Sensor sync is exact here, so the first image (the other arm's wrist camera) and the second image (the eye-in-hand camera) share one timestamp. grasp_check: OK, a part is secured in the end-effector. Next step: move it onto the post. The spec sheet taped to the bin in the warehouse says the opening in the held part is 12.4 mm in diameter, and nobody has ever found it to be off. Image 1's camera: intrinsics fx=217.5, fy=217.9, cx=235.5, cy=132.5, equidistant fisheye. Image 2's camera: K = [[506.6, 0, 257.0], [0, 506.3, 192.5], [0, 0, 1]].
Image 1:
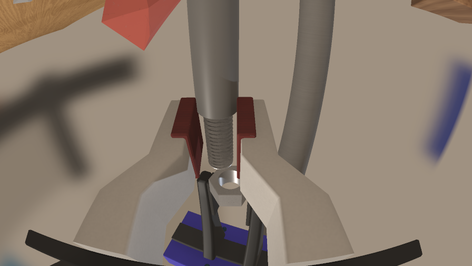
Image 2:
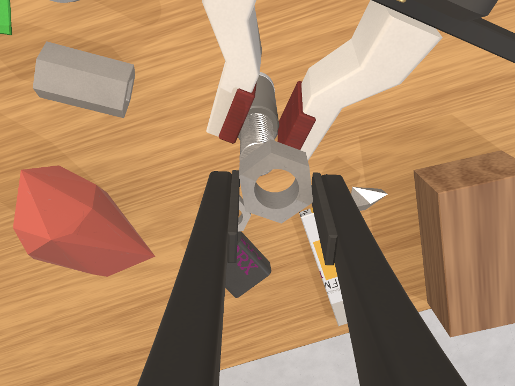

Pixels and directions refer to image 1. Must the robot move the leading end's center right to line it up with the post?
no
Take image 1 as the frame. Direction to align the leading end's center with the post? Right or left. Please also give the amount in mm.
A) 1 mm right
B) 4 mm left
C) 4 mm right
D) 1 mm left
B
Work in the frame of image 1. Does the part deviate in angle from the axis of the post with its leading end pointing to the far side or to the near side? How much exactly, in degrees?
0°
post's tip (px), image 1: (220, 160)
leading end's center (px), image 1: (230, 179)
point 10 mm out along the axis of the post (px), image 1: (221, 174)
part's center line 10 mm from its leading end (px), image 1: (230, 191)
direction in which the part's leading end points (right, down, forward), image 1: [0.00, -0.78, -0.62]
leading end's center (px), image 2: (275, 173)
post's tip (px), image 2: (258, 160)
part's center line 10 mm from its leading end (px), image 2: (276, 189)
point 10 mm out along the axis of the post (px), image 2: (258, 173)
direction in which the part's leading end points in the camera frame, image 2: [-0.01, -0.46, 0.89]
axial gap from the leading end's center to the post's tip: 11 mm
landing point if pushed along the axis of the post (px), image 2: (273, 158)
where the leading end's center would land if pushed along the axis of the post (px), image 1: (229, 164)
